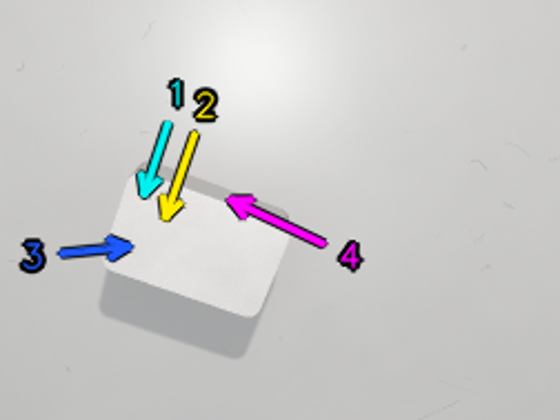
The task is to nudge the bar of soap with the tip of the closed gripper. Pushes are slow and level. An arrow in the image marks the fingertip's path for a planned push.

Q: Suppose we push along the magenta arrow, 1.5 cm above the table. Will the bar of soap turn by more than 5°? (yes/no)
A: yes
